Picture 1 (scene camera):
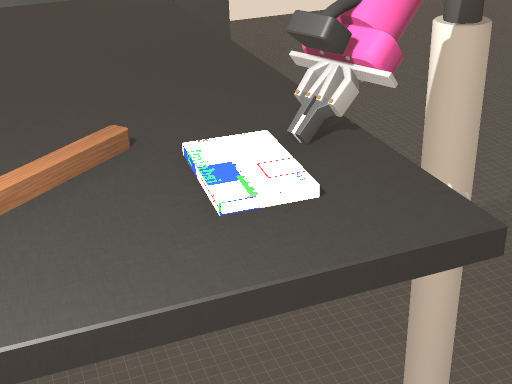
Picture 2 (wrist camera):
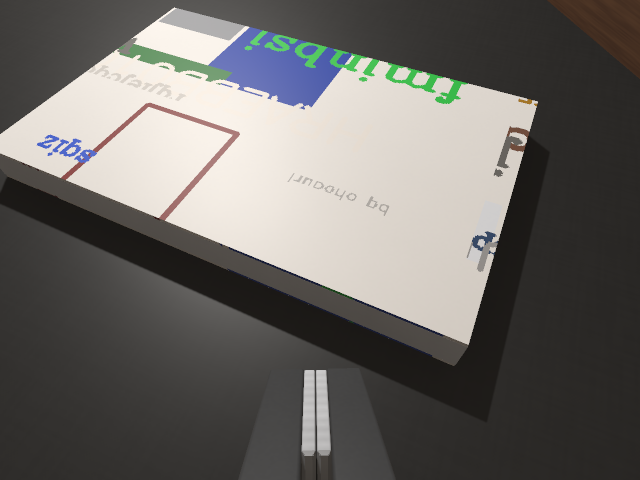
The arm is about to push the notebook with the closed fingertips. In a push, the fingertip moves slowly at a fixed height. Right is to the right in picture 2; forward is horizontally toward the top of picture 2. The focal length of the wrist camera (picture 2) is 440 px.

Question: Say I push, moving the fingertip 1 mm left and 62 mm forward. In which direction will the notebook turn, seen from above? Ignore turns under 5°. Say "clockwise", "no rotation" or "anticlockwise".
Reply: anticlockwise

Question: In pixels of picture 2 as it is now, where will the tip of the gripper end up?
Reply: (311, 181)

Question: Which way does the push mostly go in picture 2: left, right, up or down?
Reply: up

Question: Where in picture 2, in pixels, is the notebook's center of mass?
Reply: (276, 138)

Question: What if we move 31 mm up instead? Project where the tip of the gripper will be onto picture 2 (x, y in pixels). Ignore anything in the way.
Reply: (315, 350)

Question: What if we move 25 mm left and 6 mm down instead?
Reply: (193, 421)
